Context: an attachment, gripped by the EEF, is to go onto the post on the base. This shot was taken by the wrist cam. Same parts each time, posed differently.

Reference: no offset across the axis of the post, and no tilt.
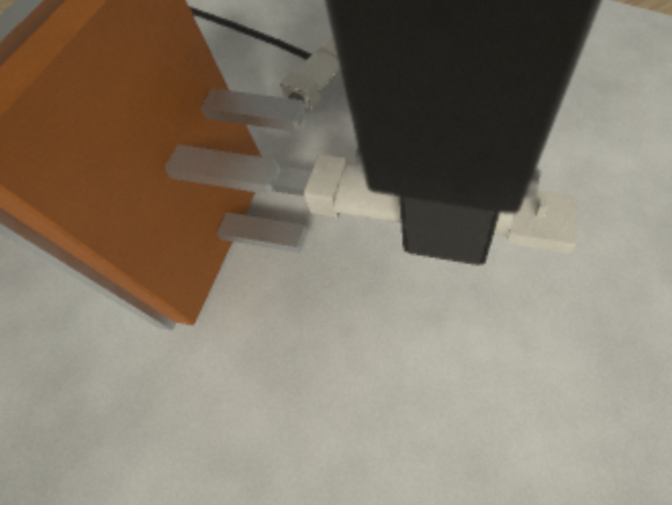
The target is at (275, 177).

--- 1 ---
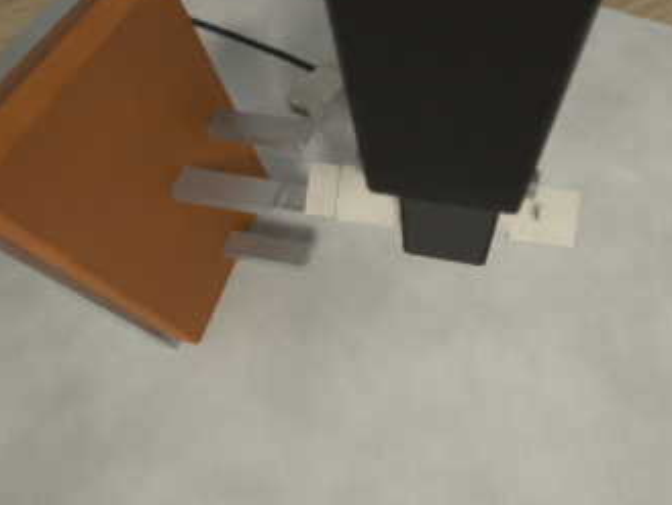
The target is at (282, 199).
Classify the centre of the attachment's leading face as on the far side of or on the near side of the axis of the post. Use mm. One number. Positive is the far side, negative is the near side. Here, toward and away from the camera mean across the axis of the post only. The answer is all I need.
0
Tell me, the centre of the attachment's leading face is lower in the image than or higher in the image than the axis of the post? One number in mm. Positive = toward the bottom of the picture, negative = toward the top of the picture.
-4
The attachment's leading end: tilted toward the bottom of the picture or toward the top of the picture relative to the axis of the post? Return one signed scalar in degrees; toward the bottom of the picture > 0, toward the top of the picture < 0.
2

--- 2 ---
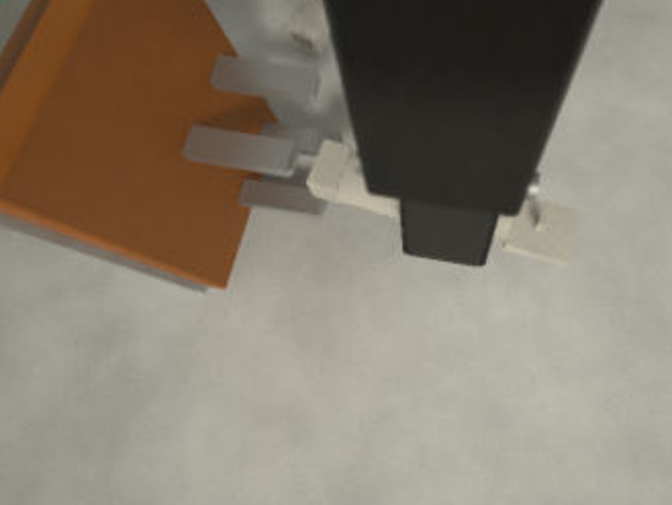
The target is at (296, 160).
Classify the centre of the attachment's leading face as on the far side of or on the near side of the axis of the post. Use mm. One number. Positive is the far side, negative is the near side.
2
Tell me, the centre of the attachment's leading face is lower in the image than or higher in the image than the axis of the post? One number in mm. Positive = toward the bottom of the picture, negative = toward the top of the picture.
1
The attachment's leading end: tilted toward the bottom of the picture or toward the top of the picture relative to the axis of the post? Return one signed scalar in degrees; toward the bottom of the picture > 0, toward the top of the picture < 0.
-6

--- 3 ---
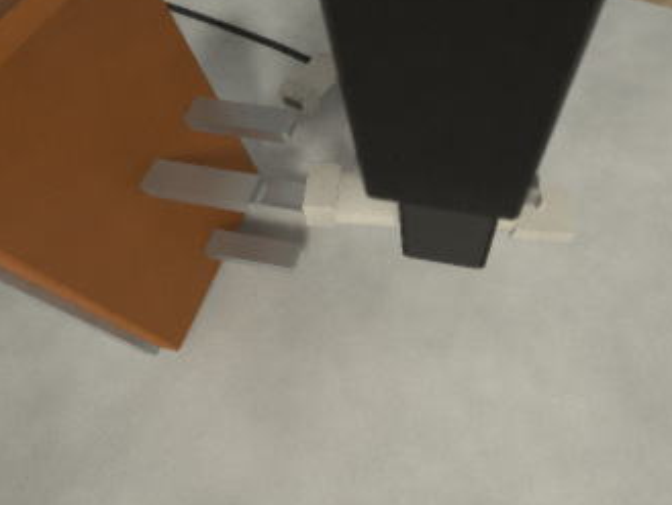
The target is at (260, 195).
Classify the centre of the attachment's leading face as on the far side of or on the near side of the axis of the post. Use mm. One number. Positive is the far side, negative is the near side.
4
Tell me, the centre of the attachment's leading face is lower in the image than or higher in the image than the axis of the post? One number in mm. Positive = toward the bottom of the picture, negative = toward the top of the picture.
-3
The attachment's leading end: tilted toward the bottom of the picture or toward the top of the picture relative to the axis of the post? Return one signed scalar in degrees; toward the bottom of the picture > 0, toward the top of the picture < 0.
5

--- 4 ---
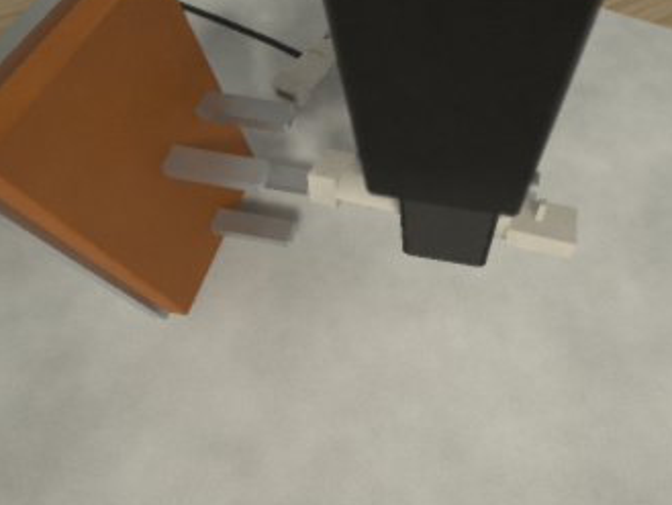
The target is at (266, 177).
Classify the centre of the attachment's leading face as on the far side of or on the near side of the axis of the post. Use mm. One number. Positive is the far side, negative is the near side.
-6
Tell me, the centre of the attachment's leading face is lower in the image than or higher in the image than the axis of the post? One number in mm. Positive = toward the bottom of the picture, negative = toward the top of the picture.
-4
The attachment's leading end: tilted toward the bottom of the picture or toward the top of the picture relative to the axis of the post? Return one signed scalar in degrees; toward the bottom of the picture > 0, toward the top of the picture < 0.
-3

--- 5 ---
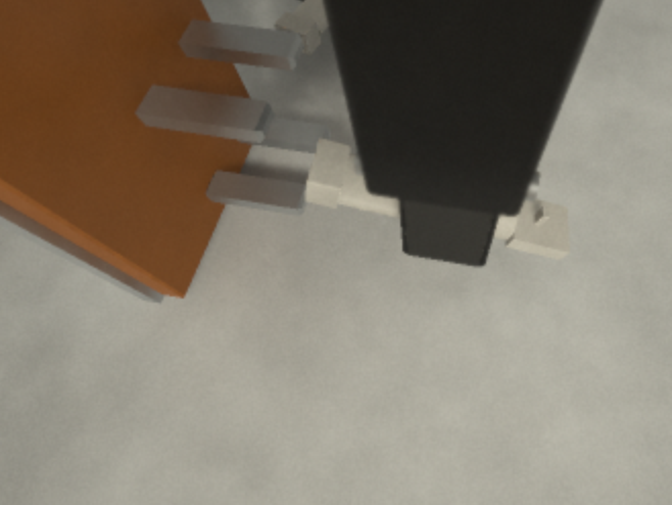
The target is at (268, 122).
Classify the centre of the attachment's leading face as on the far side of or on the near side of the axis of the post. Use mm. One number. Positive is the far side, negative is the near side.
8
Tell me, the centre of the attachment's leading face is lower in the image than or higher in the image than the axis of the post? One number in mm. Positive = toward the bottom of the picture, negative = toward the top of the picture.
10
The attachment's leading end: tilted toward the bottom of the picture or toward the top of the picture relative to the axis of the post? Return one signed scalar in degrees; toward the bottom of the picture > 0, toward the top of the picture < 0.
-6

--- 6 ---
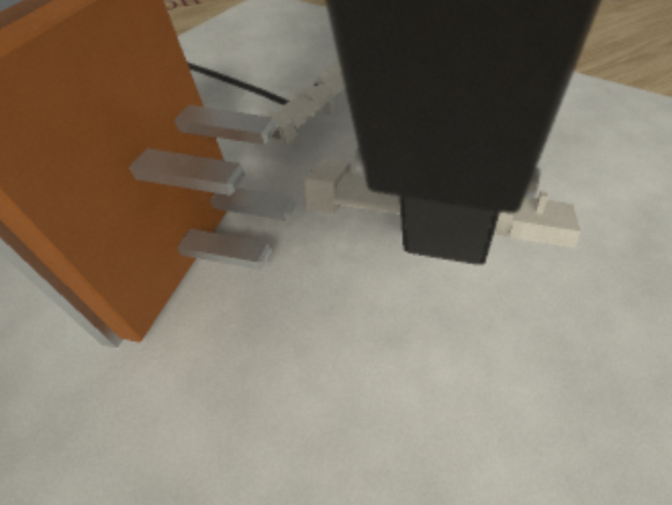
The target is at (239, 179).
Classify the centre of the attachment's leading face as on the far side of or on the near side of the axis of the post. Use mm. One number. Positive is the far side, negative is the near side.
-2
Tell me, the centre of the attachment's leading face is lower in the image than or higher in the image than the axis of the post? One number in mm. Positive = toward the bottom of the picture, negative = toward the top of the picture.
-3
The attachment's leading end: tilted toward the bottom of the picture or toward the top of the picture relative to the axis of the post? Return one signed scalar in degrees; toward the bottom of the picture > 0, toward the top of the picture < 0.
0
